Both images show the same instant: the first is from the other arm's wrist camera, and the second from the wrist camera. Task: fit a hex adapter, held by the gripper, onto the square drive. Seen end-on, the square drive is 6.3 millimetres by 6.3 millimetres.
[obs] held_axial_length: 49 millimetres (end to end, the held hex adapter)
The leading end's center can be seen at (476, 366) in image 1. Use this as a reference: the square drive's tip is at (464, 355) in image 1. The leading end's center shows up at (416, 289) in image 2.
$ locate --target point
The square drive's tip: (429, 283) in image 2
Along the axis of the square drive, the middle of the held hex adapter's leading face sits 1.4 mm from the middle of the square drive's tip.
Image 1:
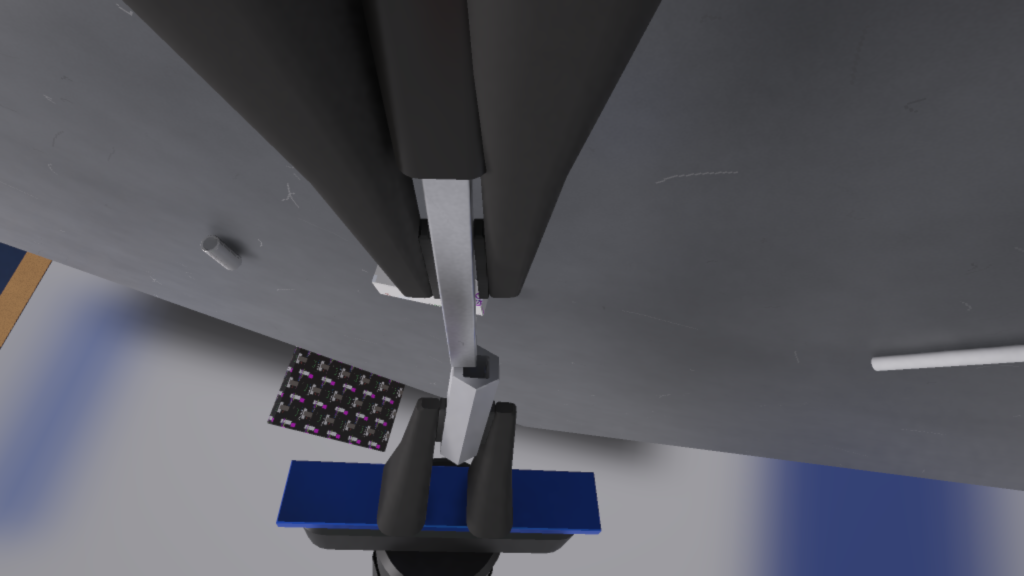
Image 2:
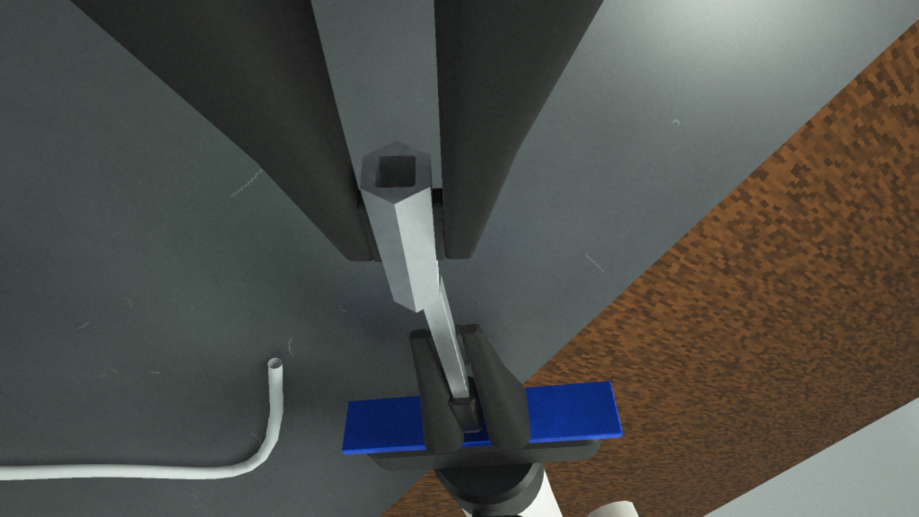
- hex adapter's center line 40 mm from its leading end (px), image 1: (461, 432)
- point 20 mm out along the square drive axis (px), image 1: (466, 380)
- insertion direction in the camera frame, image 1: [0.04, -0.48, -0.88]
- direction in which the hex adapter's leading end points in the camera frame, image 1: [0.16, -0.63, -0.76]
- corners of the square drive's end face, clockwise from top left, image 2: (418, 275), (441, 273), (441, 292), (417, 294)
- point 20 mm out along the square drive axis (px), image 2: (415, 235)
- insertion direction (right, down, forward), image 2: [0.13, 0.61, 0.78]
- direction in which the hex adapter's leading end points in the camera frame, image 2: [0.00, 0.46, 0.89]
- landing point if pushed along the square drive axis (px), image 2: (417, 292)
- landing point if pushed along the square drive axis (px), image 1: (476, 364)
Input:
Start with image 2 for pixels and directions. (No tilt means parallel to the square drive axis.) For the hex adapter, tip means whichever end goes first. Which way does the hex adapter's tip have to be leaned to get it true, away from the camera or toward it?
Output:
Toward
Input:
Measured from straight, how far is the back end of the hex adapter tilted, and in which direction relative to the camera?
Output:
12°, toward the camera
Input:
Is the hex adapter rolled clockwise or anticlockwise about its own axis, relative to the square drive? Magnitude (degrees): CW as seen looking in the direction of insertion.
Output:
0 degrees
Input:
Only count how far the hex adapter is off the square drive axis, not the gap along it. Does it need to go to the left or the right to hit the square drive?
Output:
right
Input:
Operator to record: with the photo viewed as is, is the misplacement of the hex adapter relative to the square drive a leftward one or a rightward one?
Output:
Leftward
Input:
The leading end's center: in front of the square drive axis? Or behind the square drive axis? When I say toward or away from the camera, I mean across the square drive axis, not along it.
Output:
in front
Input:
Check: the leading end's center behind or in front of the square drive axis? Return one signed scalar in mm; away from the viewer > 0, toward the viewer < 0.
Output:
-1.5
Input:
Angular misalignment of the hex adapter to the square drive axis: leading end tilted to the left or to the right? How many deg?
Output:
left, 4 degrees
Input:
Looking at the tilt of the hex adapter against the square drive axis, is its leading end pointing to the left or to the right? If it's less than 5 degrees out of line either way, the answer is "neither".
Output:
neither
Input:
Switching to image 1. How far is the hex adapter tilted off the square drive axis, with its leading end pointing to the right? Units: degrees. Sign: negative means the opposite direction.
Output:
+8
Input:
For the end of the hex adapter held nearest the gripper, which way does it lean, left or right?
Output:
left
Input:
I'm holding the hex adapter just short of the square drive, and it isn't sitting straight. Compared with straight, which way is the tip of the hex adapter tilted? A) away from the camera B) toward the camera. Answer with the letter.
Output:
A
